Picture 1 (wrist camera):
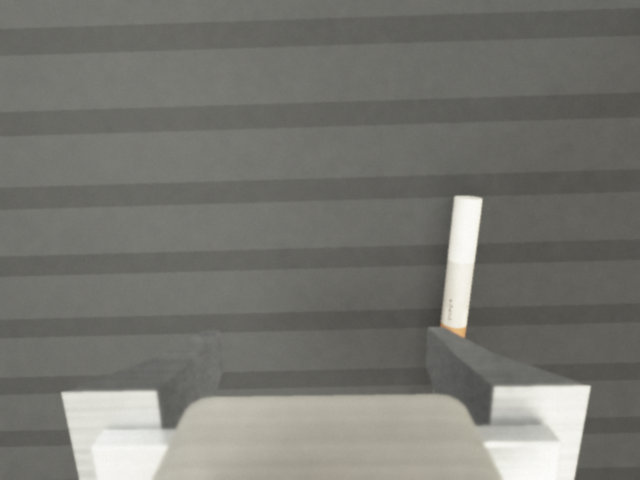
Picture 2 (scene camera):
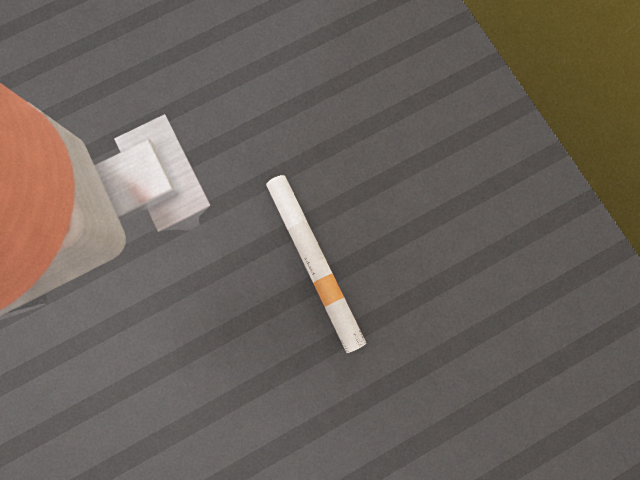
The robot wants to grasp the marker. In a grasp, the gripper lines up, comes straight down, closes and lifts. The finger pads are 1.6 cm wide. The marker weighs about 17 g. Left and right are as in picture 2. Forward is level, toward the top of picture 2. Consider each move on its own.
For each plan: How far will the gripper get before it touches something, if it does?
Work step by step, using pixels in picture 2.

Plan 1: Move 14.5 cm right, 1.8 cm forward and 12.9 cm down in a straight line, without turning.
Path of the gripper's tip: [114, 251] to [381, 253]
Height above the table: 12.4 cm to -0.5 cm
After 16.8 cm, a finger hits the marker at [317, 284].
Answer: About 16.8 cm

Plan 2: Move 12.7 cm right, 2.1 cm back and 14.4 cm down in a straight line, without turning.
Path of the gripper's tip: [114, 251] to [357, 303]
Height above the table: 12.4 cm to -2.0 cm
After 16.7 cm, a finger hits the table at [388, 281].
Answer: About 16.7 cm
